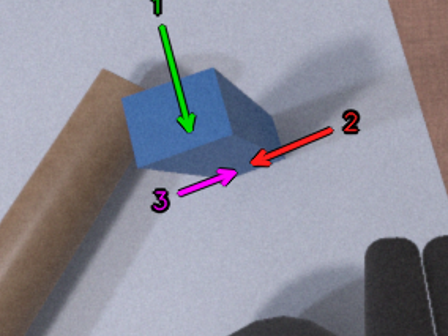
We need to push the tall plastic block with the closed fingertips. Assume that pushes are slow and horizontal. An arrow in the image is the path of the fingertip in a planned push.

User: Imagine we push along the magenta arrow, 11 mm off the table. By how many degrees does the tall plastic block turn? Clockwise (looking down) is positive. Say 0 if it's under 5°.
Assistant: -34
